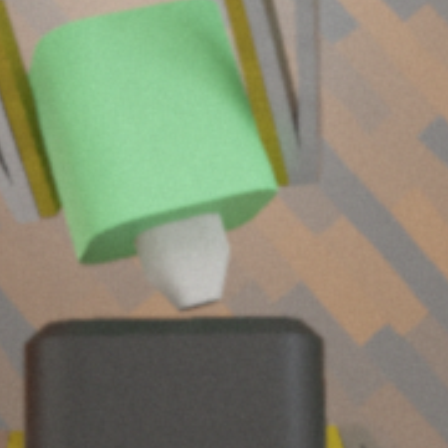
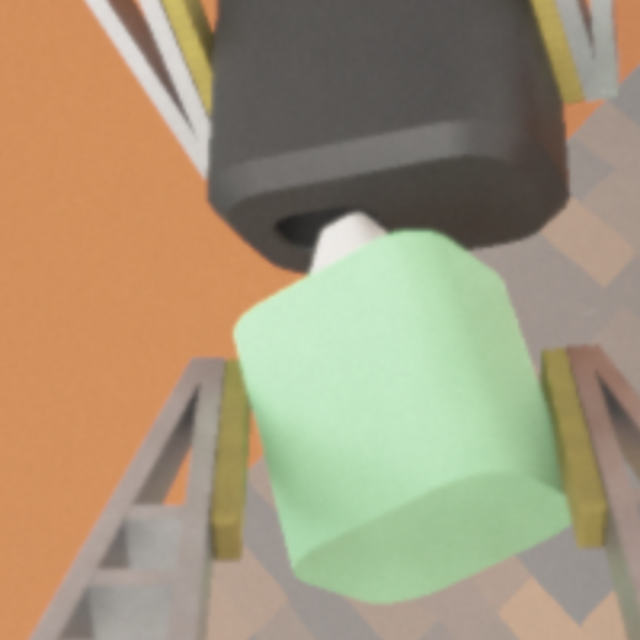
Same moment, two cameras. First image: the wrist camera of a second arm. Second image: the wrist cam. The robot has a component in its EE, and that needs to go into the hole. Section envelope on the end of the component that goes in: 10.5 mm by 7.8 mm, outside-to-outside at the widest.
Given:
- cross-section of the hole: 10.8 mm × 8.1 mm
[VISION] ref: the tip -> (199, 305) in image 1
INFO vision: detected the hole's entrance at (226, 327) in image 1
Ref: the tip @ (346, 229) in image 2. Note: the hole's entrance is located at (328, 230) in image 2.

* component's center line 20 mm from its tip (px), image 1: (153, 150)
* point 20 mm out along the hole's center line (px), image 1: (222, 169)
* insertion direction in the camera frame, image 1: [0.01, 0.98, -0.21]
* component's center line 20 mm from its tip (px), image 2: (398, 403)
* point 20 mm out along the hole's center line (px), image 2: (327, 412)
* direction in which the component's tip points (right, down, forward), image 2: [-0.25, -0.78, 0.58]
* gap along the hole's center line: 2.3 mm
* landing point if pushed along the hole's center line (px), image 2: (346, 208)
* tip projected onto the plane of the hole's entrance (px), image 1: (199, 324)

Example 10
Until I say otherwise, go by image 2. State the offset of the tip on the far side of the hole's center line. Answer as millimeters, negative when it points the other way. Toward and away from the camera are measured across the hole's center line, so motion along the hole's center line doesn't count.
-4.7

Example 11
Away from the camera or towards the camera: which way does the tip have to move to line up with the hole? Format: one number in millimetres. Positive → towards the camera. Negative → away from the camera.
-4.7

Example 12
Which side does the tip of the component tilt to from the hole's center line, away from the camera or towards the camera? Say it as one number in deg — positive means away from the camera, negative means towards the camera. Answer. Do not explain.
6

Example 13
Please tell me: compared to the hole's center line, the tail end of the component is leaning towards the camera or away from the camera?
towards

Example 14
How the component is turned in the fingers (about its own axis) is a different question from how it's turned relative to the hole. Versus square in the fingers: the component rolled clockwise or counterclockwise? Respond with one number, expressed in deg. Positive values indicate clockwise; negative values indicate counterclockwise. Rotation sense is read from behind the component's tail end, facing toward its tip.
-32

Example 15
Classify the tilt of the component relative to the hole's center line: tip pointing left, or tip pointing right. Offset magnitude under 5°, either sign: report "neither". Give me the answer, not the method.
left

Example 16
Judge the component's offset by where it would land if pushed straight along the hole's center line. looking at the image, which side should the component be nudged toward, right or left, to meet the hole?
left

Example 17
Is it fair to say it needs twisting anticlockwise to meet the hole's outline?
No

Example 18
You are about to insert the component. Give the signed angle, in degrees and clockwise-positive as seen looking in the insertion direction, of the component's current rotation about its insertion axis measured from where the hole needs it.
-10°

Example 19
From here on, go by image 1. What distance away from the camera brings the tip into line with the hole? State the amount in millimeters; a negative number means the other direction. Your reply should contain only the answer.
3.8

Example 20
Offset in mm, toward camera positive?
3.8 mm
